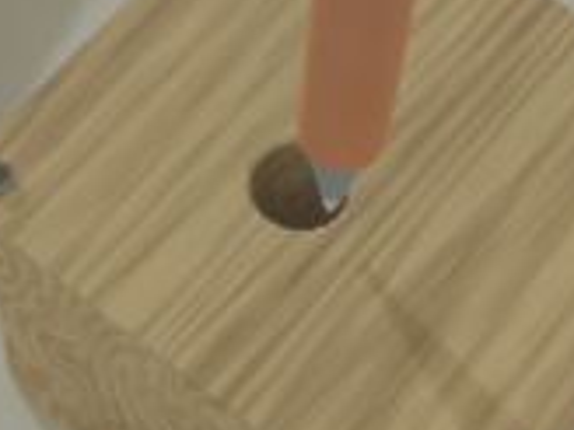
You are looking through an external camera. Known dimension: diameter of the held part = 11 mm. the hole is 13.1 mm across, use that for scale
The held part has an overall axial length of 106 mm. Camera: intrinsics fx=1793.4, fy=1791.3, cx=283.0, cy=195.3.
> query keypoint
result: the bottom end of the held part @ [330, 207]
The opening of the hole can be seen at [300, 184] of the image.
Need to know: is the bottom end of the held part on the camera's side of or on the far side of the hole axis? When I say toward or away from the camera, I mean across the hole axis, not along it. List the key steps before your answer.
Bottom at [330, 207], hole at [300, 184]
Gap along the axis ≈ 3.6 mm
Pushed straight in, it lands at [327, 221]
Its miss has a component of 32.5 px towards the camera
Scale that way ≈ 6.8 px/mm
Offset = 32.5 / 6.8 = 4.8 mm
Answer: Camera's side
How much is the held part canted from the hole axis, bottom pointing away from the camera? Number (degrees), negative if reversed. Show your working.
If it were straight, the held part would be seen about 29° from end-on
It's seen about 29° from end-on
Its rear end leans 29 - 29 = 0°
Answer: 0
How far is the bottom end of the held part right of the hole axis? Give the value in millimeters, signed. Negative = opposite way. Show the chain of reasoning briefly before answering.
Bottom at [330, 207], hole at [300, 184]
Gap along the axis ≈ 3.6 mm
Pushed straight in, it lands at [327, 221]
Its miss has a component of 32.3 px right
Scale that way ≈ 7.77 px/mm
Offset = 32.3 / 7.77 = 4.2 mm
Answer: 4.2
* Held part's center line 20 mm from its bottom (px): [342, 126]
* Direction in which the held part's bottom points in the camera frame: [-0.05, 0.48, 0.88]
